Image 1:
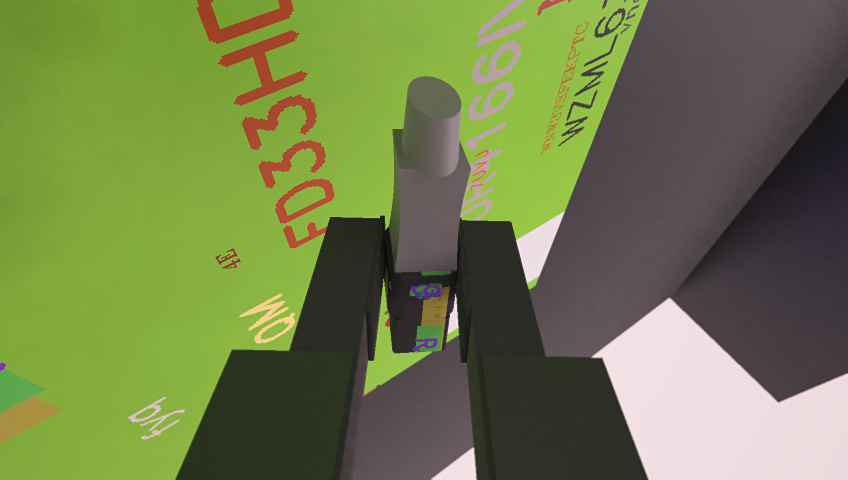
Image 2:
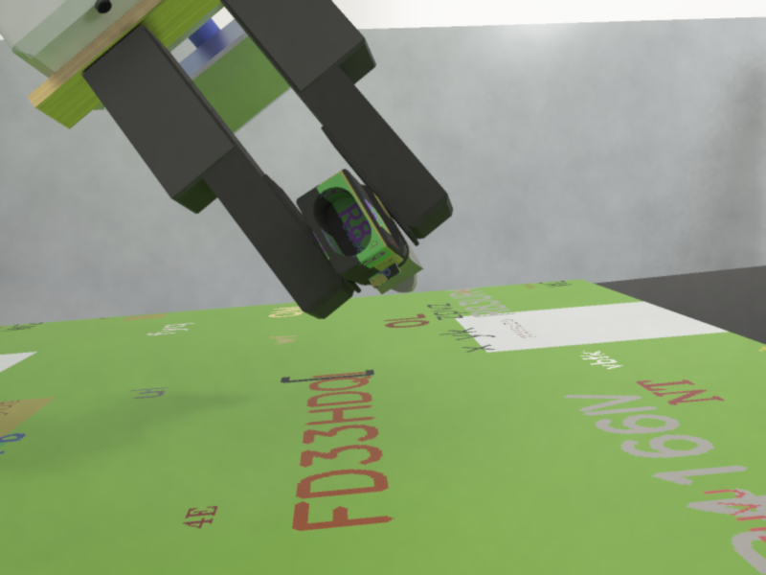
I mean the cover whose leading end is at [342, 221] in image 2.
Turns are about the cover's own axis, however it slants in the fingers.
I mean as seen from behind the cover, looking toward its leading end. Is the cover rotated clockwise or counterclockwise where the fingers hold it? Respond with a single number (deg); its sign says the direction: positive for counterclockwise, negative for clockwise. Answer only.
8
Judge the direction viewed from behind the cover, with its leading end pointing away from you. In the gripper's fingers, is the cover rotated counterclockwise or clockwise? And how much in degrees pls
Counterclockwise, 8 degrees
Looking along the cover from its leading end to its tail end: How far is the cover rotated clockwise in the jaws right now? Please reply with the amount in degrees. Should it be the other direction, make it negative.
8
